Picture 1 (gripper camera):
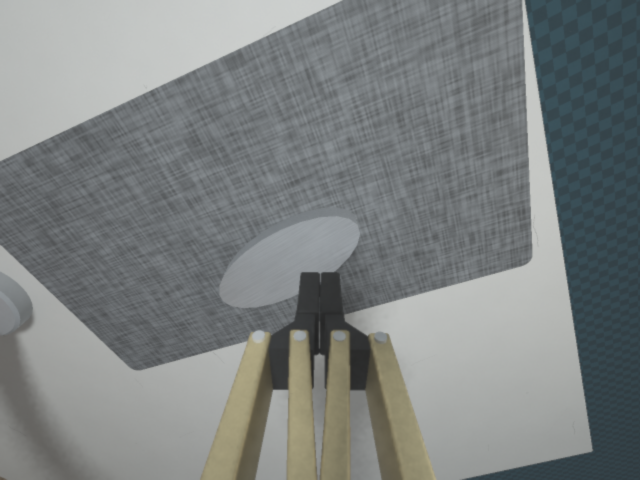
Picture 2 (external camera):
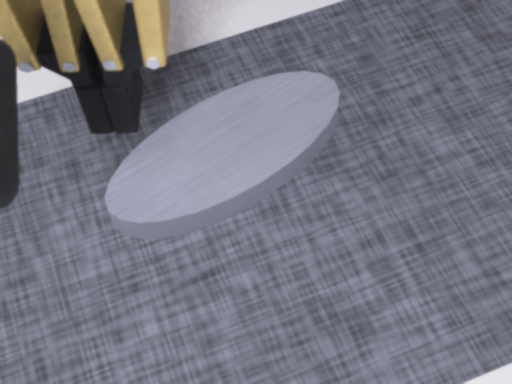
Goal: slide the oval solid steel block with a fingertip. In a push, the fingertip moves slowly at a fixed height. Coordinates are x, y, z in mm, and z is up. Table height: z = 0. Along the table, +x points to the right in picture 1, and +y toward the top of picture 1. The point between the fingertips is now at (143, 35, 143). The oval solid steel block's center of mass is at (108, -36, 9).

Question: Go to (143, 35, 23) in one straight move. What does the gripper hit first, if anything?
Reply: Nothing
